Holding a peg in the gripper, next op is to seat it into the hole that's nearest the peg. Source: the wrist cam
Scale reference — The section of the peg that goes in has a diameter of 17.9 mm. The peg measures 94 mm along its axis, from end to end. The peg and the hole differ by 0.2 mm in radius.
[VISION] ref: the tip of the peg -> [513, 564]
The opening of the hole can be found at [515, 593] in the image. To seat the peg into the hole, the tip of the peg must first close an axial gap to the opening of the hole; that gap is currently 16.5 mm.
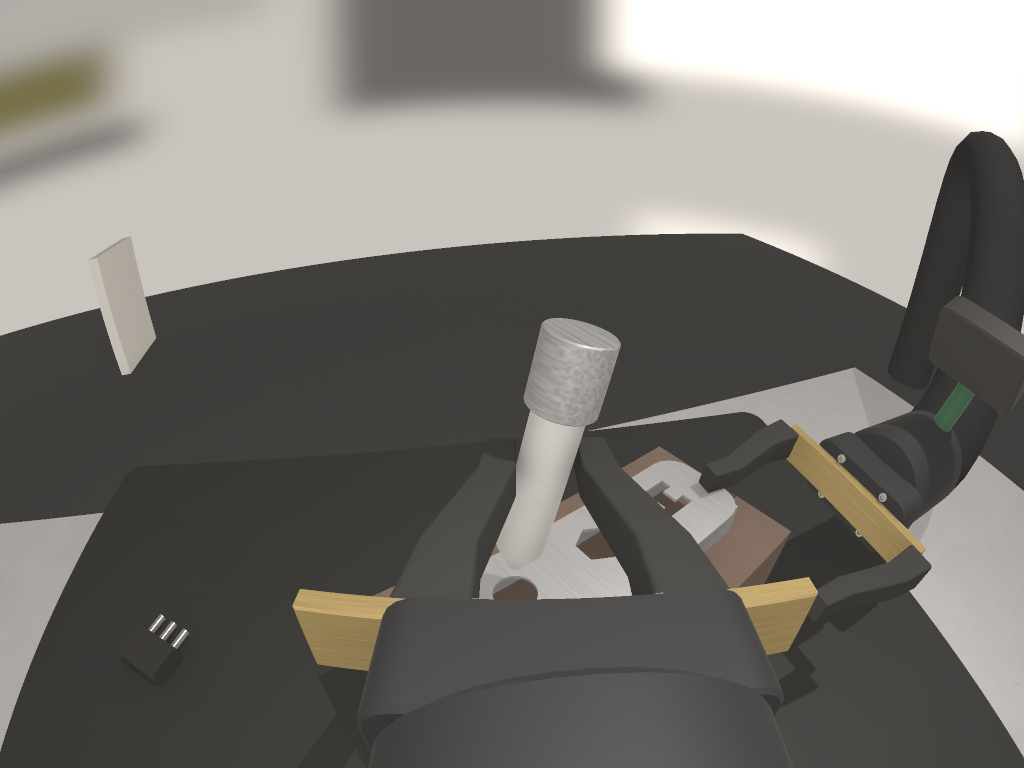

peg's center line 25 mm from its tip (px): [528, 516]
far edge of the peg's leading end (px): [513, 559]
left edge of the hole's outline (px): [492, 593]
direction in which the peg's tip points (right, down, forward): [-0.21, 0.89, 0.41]
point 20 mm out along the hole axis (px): [515, 562]
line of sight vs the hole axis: 35.7°
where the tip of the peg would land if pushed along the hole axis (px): [513, 589]
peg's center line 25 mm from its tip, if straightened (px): [513, 519]

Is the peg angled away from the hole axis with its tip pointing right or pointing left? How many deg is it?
12.0° left

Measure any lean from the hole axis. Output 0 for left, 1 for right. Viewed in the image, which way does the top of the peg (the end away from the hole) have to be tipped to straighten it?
0

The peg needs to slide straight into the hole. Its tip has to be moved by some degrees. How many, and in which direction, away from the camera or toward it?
5.5 degrees, away from the camera.

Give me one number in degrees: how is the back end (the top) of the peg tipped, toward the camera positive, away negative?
-5.5°
